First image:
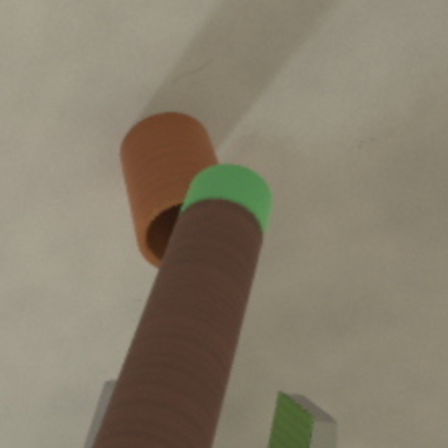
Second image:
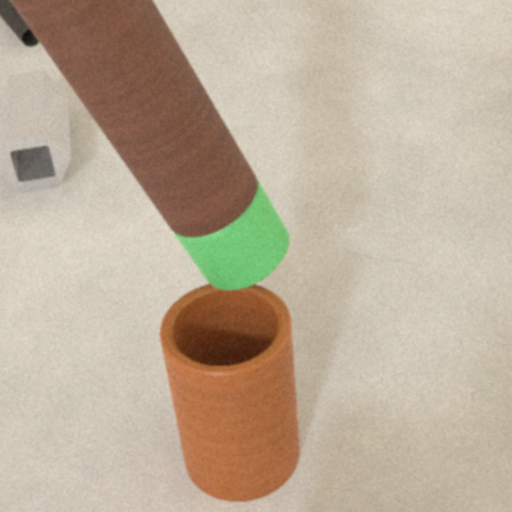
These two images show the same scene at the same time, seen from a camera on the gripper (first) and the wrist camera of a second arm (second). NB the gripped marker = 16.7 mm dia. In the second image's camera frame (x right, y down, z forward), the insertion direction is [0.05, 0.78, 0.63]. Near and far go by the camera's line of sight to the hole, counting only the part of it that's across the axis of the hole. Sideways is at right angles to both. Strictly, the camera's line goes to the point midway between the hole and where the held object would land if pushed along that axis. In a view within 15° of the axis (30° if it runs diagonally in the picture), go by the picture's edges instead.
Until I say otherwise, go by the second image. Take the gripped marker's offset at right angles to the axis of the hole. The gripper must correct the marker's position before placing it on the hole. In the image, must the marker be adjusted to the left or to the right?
To the left

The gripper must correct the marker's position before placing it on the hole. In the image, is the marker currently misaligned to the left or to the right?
To the right

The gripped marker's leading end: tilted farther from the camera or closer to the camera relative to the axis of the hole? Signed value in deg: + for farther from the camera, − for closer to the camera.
1

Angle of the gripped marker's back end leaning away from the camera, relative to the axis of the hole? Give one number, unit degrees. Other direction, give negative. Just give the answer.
-1

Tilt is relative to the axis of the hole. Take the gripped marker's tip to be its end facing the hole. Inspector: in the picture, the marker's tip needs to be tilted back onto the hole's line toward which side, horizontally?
Left

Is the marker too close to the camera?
No.

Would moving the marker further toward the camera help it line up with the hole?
Yes
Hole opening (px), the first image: (188, 236)
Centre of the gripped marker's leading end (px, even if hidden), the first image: (230, 196)
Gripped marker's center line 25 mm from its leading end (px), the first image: (208, 266)
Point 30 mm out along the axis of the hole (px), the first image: (214, 331)
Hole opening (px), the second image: (225, 323)
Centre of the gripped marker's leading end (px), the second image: (248, 256)
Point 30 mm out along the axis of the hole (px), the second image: (206, 178)
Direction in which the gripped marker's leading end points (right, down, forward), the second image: [0.39, 0.68, 0.62]
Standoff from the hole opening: 3 mm
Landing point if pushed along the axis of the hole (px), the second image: (249, 268)
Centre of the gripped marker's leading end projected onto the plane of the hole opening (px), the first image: (227, 188)
